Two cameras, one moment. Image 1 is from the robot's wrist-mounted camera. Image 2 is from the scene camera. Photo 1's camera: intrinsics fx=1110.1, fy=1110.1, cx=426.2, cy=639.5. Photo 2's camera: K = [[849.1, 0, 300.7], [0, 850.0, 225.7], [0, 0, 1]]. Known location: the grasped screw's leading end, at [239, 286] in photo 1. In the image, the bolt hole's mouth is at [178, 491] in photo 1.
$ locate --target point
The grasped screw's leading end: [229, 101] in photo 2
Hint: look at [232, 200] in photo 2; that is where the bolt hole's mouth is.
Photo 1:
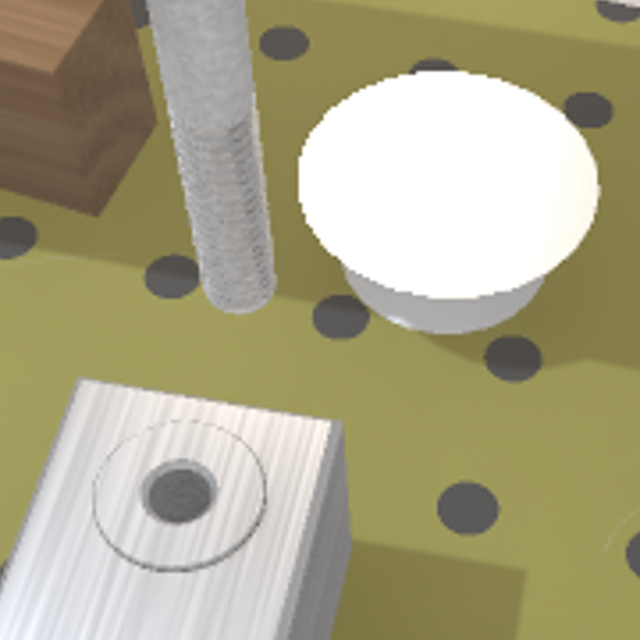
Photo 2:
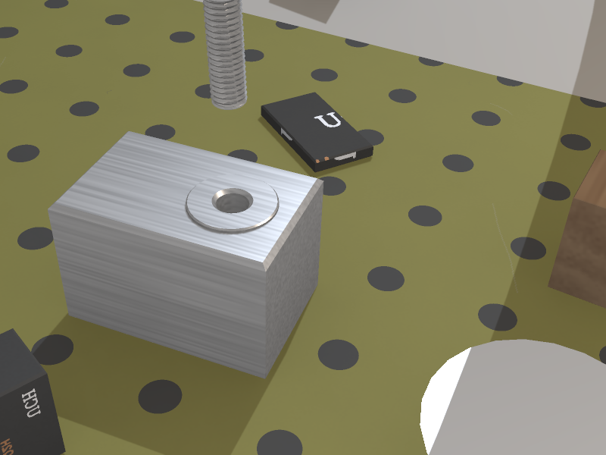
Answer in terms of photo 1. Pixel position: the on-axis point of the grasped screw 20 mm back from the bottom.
[217, 142]
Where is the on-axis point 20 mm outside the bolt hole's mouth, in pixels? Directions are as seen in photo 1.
[150, 405]
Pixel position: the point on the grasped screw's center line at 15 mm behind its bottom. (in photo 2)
[224, 38]
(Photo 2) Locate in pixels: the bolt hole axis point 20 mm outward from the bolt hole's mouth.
[230, 134]
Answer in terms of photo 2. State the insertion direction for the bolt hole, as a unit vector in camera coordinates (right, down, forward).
[-0.03, 0.78, 0.63]
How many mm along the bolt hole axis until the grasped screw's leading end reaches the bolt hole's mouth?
37.3 mm
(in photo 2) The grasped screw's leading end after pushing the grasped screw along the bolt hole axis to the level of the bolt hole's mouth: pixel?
[232, 233]
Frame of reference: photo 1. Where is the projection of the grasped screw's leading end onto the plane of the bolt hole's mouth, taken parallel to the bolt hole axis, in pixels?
[273, 472]
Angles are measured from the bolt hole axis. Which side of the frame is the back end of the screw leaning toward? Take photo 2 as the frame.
Left
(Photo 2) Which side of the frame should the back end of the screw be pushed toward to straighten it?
Right
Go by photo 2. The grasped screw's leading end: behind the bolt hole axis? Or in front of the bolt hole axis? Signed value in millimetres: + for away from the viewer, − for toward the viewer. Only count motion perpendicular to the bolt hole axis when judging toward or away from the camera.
-13.3
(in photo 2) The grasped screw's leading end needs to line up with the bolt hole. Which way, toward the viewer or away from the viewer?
Away
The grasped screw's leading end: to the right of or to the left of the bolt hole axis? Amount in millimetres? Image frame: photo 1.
13.3 mm right
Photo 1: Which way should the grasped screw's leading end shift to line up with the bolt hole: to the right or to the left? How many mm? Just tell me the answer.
13.3 mm left
